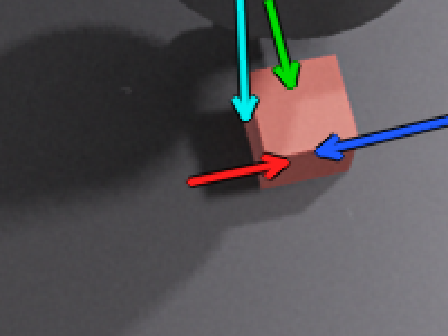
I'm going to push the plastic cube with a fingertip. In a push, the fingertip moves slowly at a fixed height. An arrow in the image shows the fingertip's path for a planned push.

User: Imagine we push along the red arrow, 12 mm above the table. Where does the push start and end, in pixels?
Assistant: From [191, 182] to [284, 162]

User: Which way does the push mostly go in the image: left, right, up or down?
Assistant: right

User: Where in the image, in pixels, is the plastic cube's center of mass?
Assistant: [297, 122]

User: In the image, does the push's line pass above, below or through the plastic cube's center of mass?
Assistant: Below it

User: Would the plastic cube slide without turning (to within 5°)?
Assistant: No
